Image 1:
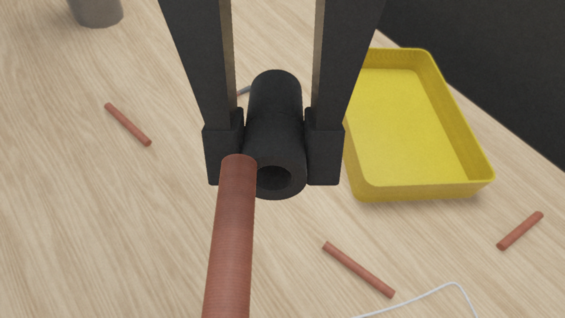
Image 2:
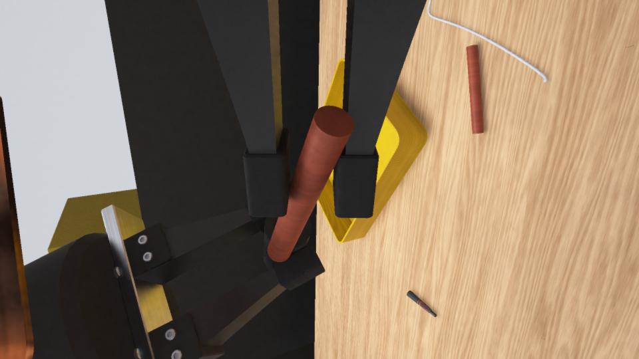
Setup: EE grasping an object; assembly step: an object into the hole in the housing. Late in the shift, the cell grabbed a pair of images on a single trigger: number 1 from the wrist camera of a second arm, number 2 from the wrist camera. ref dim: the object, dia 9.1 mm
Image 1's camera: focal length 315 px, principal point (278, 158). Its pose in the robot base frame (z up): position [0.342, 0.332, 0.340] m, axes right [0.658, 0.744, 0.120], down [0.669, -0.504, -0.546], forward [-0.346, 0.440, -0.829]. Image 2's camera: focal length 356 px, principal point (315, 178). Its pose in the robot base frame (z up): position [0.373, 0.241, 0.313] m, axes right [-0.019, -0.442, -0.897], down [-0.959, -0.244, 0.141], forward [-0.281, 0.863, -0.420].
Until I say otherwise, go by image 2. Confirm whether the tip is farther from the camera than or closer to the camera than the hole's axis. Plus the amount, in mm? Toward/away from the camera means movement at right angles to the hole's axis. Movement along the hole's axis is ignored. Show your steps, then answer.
Image 2: tip at (279, 250), hole at (288, 225)
Image 1: tip at (239, 164), hole at (272, 180)
Let g be the gap along the axis, d the offset away from image 2's camera, and s the offset to the right in image 2
s ≈ -2.0 mm
In image 2 it looks -9.9 mm out along the axis: 0.38 g + 0.92 d + 0.02 s = -9.9
In image 1 it looks -3.7 mm out along the axis: 0.77 g + 0.32 d + 0.55 s = -3.7
Solving: g = 1.3 mm, d = -11.3 mm
Final answer: Closer, 11.3 mm
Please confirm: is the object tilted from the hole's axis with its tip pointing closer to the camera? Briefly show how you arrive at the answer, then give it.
Tip at (279, 250)
50 mm back along its center line: (309, 180)
If it were straight, that would be at (287, 190)
The difference has a component of 14.1 px farther from the camera
At about 3.27 px/mm, that's 14.1 / 3.27 = 4.3 mm
Its tail end leans asin(4.3 / 50) = 5° that way, so its tip points closer to the camera
Final answer: Yes
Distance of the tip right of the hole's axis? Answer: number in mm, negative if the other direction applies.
-2.0
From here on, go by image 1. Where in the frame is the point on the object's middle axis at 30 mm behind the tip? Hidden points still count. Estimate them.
(228, 287)
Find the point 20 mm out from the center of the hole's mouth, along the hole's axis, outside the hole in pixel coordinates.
(270, 246)
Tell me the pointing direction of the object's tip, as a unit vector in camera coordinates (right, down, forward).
[0.00, -0.81, 0.59]
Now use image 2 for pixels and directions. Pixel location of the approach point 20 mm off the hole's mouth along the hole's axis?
(291, 204)
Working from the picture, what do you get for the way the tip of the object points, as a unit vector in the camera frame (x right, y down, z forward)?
[-0.24, 0.54, 0.80]
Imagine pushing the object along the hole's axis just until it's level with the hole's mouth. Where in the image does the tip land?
(279, 251)
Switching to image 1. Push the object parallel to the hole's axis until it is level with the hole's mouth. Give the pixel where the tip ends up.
(239, 160)
